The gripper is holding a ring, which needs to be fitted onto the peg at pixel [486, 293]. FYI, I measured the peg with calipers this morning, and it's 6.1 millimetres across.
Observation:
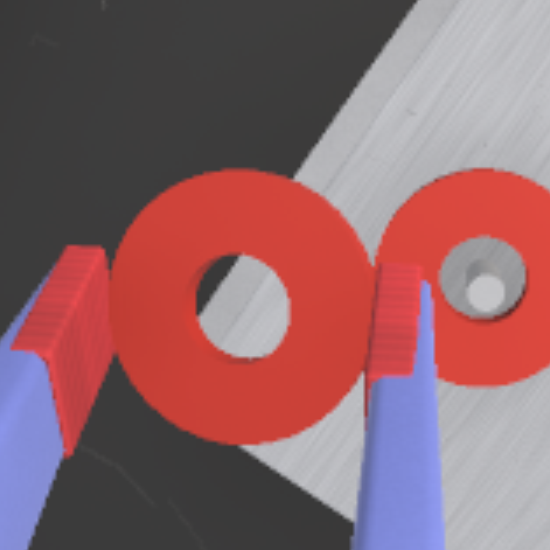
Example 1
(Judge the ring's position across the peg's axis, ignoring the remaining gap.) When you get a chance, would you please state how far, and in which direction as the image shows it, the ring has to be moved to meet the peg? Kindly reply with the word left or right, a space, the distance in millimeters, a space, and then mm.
right 35.2 mm

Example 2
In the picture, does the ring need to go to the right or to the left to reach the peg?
It needs to go to the right.

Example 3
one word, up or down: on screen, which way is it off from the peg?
up

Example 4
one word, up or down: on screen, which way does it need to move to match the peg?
down

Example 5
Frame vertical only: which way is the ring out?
Toward the top
